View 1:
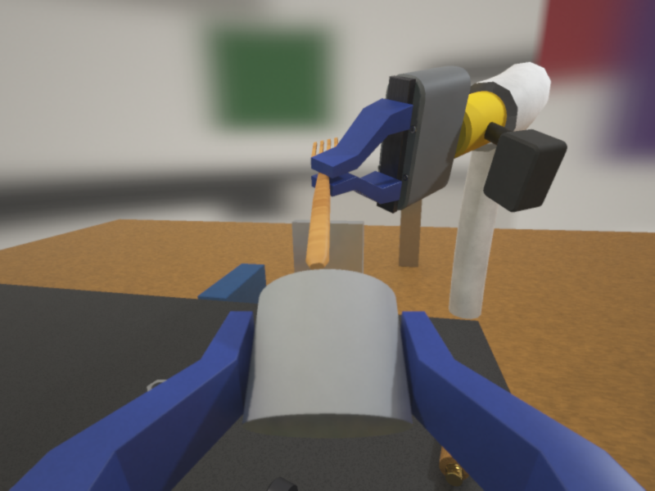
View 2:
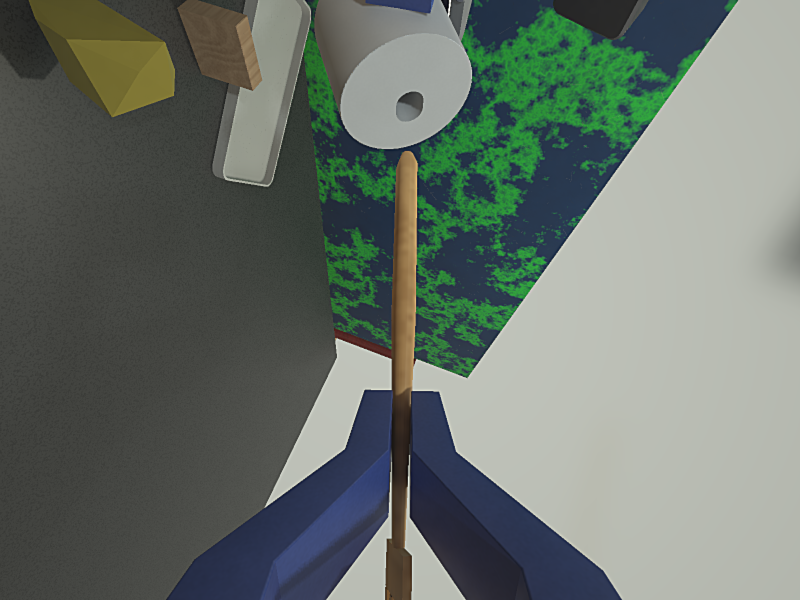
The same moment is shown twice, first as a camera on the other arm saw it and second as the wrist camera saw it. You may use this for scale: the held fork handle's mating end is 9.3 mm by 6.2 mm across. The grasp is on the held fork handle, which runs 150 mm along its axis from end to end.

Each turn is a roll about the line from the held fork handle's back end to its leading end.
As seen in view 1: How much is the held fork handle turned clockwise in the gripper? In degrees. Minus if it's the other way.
-13
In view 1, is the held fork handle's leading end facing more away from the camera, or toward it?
toward
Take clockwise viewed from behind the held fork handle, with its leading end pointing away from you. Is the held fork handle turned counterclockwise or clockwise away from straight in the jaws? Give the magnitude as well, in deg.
13 deg clockwise
